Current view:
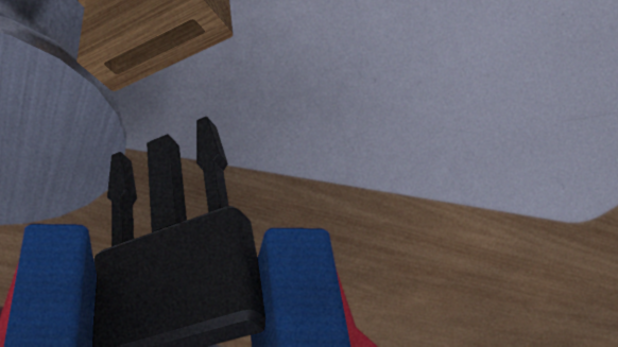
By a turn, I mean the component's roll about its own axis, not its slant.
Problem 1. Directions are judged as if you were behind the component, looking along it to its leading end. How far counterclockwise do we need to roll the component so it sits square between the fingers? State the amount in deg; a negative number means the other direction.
-31
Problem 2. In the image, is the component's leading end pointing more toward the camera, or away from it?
Away
